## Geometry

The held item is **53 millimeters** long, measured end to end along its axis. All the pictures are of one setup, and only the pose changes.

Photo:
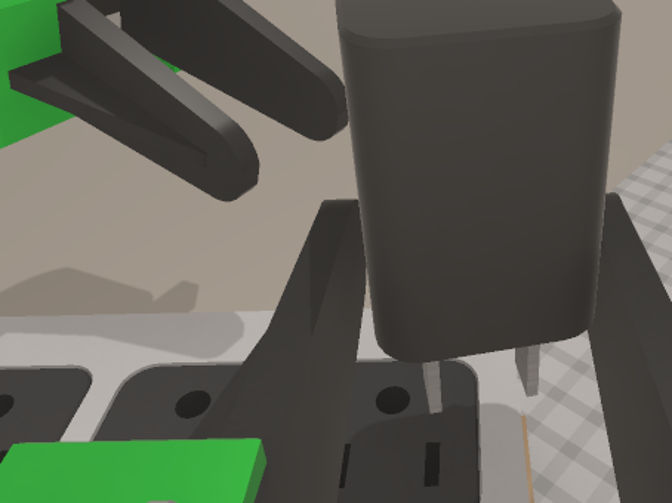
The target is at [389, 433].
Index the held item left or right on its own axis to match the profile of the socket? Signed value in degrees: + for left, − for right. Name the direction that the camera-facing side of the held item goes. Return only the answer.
10.5
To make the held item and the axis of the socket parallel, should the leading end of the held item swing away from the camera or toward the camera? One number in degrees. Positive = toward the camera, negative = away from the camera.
0.0
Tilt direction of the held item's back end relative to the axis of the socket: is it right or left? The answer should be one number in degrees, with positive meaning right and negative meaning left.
0.0

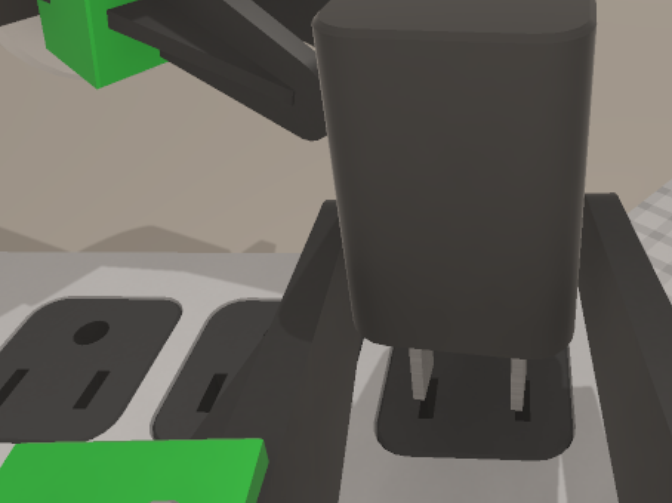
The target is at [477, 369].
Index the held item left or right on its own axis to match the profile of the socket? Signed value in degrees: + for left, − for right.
-4.5
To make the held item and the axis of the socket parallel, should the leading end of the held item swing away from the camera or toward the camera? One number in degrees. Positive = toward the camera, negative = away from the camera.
0.3
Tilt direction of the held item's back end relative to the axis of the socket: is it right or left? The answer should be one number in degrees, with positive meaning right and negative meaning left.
1.7

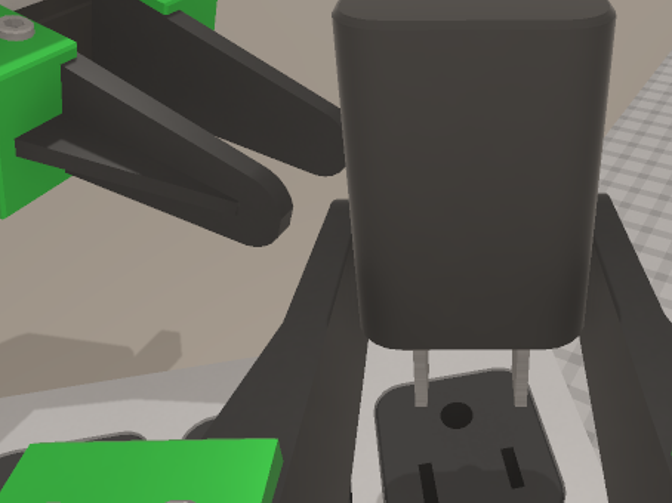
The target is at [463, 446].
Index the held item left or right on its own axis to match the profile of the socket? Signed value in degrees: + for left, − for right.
-11.0
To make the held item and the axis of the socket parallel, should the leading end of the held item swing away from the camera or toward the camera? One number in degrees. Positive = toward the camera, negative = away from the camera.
-1.7
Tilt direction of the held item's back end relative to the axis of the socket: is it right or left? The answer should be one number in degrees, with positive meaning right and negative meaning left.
1.5

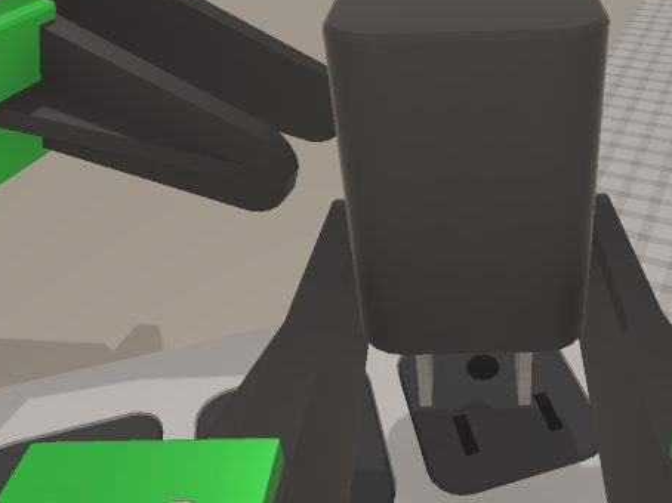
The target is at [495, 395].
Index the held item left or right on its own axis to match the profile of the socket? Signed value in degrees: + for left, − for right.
-17.0
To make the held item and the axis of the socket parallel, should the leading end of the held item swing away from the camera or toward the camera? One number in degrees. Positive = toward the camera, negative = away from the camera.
0.0
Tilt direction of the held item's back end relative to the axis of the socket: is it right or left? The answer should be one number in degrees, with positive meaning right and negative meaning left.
0.0
